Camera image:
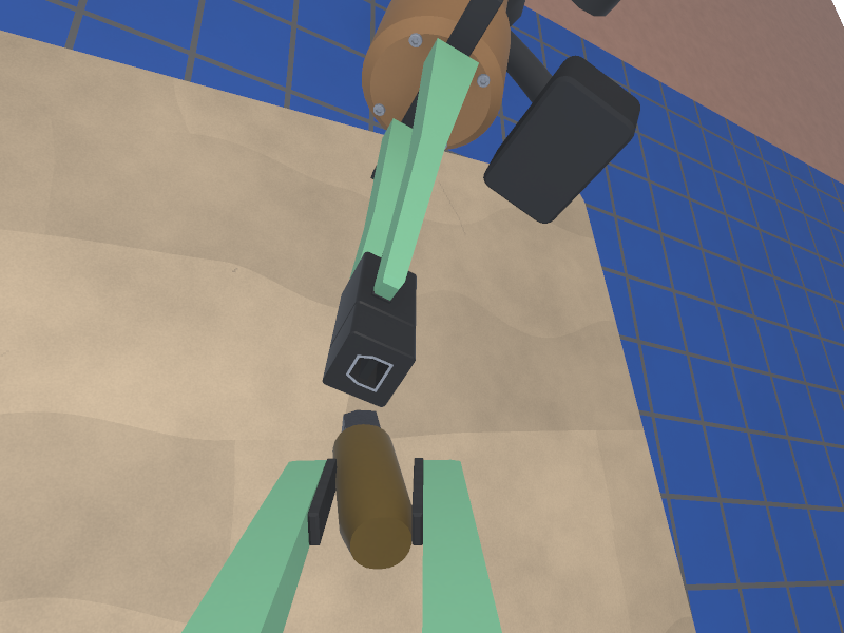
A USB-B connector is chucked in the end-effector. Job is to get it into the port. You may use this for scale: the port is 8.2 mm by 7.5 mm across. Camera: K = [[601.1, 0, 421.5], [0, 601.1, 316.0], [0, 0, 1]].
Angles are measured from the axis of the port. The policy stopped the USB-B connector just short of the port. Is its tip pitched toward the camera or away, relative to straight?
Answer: Its tip is pitched away from the camera.
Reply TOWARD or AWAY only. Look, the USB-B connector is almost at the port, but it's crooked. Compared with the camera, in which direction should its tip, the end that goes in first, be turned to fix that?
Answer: TOWARD
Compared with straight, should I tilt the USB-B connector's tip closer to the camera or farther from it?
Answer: Closer to the camera.
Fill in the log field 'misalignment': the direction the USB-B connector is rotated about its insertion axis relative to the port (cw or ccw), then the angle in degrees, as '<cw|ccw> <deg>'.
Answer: ccw 20
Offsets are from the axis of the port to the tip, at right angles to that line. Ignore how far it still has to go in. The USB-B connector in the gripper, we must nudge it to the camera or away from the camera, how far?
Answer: To the camera, 5.6 mm.
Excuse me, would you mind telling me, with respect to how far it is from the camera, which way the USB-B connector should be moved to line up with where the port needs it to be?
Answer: Nearer the camera
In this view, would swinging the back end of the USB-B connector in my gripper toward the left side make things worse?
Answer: No
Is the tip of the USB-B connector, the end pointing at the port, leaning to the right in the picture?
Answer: No
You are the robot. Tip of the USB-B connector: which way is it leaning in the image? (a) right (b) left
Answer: b
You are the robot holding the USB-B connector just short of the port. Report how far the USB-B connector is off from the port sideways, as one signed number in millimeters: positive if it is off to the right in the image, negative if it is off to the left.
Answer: -0.8 mm
